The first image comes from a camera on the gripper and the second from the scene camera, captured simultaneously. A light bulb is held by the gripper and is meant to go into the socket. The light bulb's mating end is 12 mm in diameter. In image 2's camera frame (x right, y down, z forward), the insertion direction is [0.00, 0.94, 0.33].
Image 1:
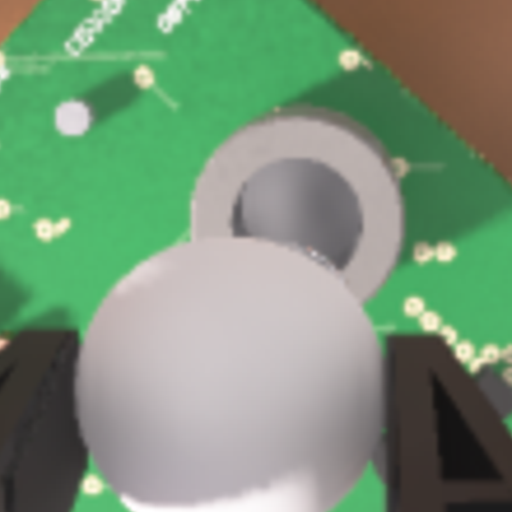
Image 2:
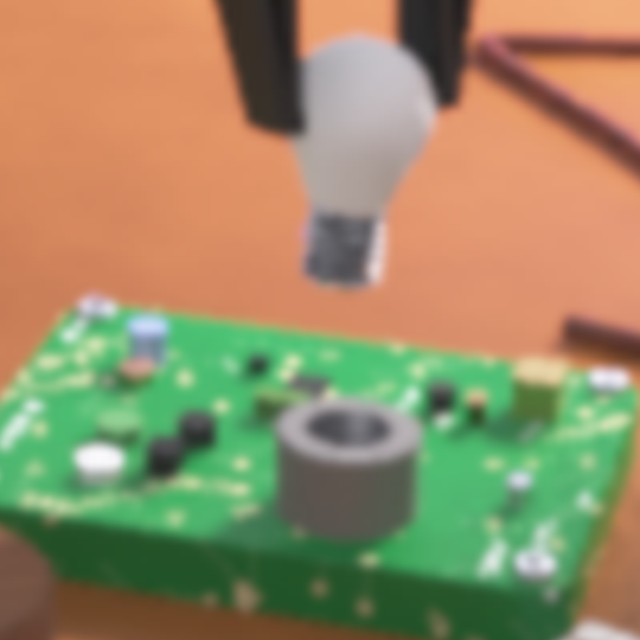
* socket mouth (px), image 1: [297, 222]
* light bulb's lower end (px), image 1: [286, 308]
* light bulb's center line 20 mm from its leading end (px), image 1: [245, 369]
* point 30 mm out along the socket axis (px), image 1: [278, 277]
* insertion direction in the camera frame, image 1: [0.00, 0.02, 1.00]
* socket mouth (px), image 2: [348, 428]
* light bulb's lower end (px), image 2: [339, 277]
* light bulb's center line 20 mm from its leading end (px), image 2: [353, 148]
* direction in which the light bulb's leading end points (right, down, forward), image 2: [-0.07, 0.96, 0.27]
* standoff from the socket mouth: 2.3 cm
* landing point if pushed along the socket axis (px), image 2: [333, 417]
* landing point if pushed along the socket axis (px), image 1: [299, 262]

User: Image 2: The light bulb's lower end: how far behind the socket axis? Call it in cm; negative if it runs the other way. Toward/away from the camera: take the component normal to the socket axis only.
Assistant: 0.3

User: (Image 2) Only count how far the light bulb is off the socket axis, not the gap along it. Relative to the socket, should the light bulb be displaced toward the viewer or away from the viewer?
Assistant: Toward the viewer

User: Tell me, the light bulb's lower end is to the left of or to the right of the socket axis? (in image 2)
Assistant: left

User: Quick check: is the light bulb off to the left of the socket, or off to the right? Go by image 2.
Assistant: It's off to the left.

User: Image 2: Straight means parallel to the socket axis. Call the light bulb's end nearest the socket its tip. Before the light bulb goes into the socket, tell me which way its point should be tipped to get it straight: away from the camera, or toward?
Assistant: Away

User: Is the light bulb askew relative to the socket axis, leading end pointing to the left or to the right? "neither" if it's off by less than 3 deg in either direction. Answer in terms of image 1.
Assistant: right

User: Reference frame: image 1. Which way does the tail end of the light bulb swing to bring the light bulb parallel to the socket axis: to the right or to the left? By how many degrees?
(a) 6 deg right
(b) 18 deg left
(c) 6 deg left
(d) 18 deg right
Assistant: a
